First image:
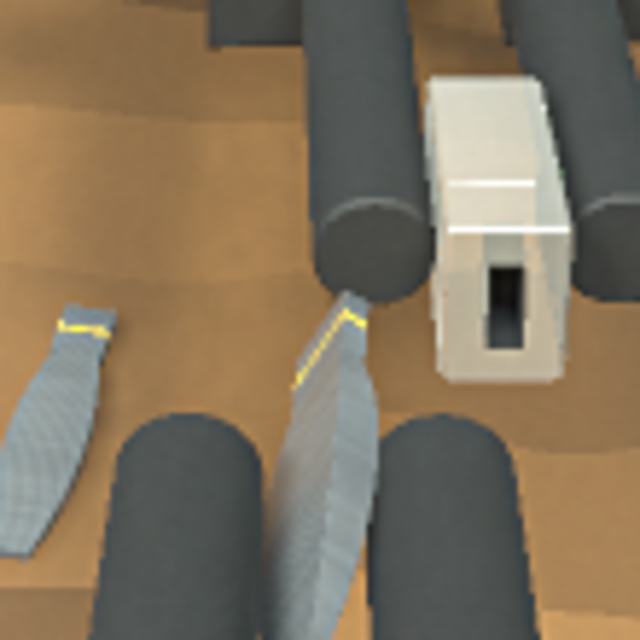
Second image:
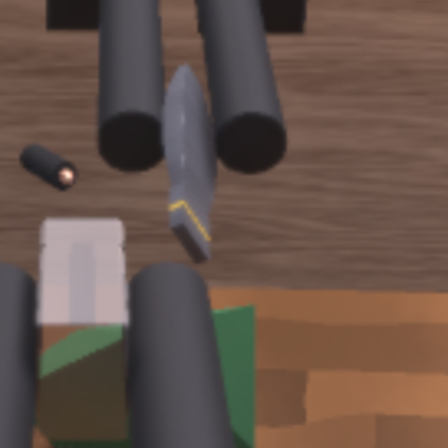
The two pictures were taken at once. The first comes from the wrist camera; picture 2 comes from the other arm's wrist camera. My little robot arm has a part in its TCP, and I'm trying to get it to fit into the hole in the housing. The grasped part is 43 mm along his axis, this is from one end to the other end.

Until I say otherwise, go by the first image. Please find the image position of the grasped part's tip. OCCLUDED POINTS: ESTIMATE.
[333, 329]
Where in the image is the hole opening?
[506, 307]
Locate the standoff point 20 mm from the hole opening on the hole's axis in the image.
[532, 468]
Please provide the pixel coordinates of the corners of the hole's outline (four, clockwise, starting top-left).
[489, 265], [527, 265], [523, 348], [485, 349]
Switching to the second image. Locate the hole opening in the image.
[82, 271]
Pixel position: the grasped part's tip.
[189, 244]
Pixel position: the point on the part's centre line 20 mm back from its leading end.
[189, 158]
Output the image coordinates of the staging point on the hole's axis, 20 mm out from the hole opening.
[82, 198]
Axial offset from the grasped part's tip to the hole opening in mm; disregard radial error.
5 mm
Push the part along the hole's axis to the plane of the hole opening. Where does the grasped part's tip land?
[192, 262]
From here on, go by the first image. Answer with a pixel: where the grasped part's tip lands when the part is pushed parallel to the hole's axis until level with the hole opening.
[331, 295]
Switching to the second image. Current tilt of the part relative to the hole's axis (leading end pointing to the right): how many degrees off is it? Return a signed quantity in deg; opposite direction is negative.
-5.3
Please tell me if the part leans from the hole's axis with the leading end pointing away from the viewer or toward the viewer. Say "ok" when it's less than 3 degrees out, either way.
away
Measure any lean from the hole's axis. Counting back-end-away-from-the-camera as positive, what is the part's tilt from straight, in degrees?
-8.9 degrees
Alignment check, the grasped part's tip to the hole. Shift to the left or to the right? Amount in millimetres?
16 mm left
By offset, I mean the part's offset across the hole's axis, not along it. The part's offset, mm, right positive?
16 mm
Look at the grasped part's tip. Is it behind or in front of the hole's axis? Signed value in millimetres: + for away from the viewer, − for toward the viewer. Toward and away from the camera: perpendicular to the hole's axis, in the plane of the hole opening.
0
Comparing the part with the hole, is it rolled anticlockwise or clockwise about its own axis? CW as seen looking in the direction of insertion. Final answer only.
clockwise
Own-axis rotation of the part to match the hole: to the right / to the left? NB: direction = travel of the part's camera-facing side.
right
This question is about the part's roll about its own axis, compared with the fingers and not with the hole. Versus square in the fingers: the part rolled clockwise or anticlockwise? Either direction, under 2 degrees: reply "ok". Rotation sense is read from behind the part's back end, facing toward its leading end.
clockwise
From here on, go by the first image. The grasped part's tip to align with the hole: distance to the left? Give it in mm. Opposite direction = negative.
-15
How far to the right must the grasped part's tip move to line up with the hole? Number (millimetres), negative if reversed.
+15
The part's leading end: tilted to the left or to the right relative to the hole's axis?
right
